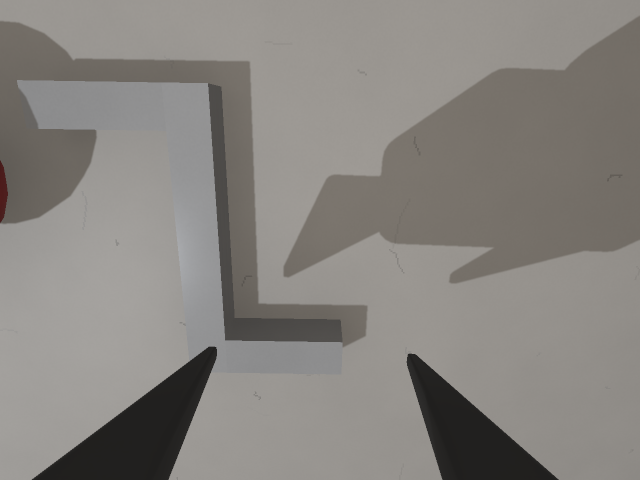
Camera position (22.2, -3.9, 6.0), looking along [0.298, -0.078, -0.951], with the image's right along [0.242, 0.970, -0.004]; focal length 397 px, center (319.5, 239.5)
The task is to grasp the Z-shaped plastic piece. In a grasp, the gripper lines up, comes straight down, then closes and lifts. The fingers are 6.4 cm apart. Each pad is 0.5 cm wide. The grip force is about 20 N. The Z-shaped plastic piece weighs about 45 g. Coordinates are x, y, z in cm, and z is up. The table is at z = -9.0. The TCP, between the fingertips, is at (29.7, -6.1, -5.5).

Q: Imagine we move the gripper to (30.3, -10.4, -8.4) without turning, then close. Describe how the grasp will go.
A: A finger hits the Z-shaped plastic piece on the way in.

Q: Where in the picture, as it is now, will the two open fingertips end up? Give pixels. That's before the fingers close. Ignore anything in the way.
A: (140, 346) and (293, 351)

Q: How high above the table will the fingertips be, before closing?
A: 0.6 cm

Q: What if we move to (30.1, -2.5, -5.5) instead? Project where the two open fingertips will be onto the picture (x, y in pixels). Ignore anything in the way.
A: (322, 341) and (514, 348)

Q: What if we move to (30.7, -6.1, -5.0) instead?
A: (223, 384) and (414, 390)

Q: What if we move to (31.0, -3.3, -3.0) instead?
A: (304, 420) and (529, 428)

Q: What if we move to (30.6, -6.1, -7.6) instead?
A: (237, 339) and (400, 345)

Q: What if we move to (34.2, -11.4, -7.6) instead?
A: (143, 436) and (292, 441)
